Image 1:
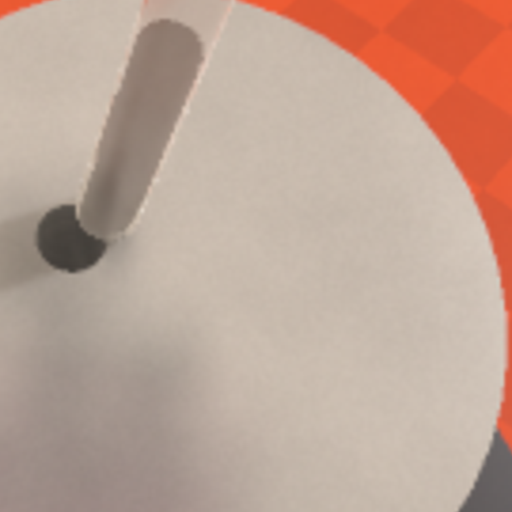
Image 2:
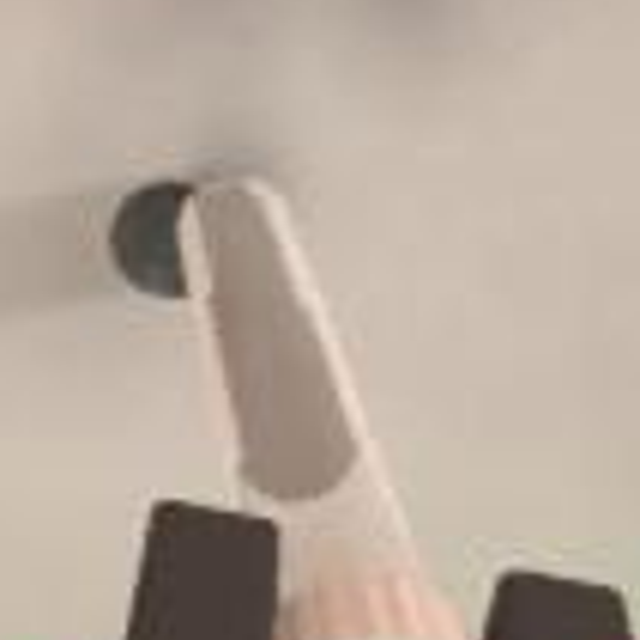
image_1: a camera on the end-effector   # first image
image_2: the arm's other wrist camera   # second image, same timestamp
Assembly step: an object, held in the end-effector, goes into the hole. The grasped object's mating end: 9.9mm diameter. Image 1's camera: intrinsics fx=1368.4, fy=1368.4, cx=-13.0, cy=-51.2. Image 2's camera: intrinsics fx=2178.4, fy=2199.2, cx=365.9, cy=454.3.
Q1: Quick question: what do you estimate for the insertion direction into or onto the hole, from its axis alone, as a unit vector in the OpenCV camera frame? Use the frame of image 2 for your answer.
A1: [-0.03, -0.43, 0.90]
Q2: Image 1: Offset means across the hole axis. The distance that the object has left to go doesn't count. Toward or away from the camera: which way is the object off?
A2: Away from the camera
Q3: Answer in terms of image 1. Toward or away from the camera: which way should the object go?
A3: Toward the camera
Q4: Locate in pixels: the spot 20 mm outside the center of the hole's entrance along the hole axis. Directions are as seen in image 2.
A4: [159, 326]
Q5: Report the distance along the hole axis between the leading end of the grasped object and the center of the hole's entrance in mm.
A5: 2.6 mm
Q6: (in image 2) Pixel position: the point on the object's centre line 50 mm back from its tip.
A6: [300, 459]
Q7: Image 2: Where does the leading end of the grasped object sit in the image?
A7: [234, 227]
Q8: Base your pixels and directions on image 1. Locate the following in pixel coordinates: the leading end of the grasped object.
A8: [106, 212]
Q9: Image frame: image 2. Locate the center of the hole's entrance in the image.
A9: [171, 240]
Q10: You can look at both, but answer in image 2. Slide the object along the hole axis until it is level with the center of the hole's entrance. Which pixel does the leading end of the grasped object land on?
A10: [234, 217]
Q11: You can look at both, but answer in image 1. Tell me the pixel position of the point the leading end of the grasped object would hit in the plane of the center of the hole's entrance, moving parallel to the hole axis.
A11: [105, 219]
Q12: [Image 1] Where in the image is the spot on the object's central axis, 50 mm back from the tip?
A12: [173, 37]
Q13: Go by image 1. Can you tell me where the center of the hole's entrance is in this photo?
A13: [71, 237]
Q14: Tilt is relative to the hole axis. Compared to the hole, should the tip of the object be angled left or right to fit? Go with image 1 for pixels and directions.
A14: Right.
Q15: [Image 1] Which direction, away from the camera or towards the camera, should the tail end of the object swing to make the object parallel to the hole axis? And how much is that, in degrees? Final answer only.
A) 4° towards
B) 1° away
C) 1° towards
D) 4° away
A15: A
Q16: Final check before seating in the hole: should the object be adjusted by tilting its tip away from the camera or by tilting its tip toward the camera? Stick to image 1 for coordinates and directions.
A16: It should be adjusted by tilting its tip 4° away from the camera.
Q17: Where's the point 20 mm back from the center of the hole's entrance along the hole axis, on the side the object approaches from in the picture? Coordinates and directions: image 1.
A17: [77, 184]
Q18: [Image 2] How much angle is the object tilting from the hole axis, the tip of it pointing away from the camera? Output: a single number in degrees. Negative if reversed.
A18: 2
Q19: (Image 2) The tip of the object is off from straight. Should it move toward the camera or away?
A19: toward
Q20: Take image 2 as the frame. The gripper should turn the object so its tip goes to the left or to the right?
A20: So the tip goes to the right.
